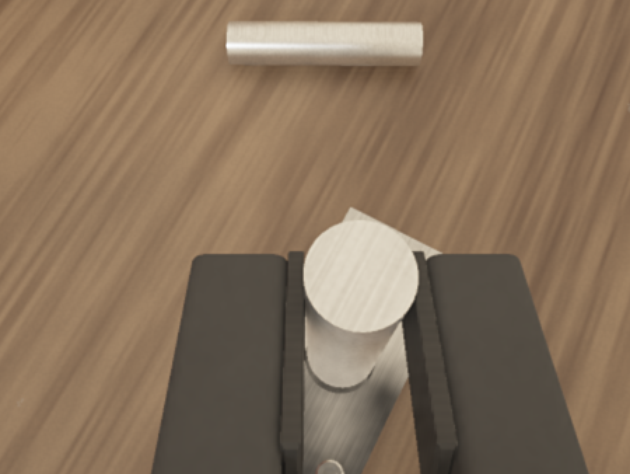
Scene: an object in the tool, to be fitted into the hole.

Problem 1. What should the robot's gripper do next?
It's lined up and straight, so slide it straight in.
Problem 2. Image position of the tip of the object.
(341, 351)
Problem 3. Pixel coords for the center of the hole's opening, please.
(340, 356)
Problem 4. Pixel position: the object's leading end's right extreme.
(375, 351)
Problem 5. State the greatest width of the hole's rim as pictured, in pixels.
72
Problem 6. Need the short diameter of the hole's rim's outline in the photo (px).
70
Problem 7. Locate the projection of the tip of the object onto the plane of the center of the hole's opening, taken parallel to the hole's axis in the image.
(340, 357)
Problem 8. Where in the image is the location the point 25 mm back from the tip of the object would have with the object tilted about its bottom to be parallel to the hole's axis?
(346, 329)
